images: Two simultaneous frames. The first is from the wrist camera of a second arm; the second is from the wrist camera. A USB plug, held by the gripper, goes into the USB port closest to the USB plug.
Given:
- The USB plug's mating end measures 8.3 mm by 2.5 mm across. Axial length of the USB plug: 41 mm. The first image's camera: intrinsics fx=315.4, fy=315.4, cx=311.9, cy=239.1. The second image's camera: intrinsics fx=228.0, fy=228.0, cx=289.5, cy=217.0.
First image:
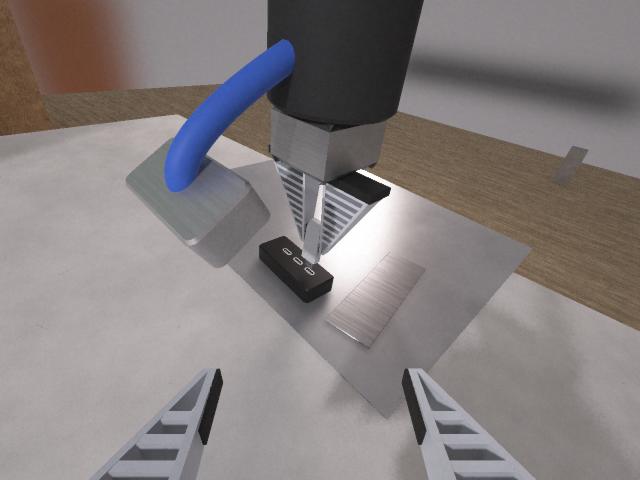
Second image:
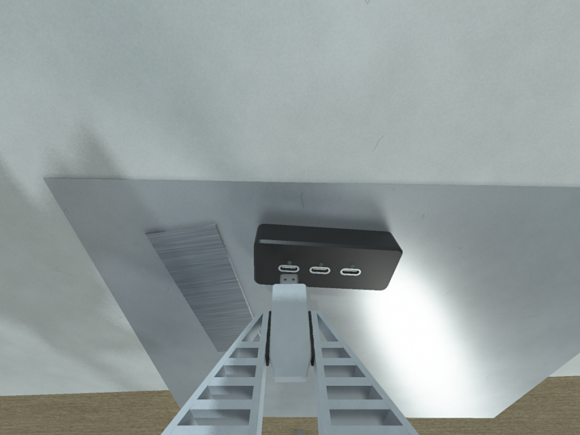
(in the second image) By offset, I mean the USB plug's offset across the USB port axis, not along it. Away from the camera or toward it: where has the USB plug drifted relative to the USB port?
Toward it

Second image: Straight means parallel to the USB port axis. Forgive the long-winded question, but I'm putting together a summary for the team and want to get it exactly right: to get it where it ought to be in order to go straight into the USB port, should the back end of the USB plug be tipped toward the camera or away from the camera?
Toward

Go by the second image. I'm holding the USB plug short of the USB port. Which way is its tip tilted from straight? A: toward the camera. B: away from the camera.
A
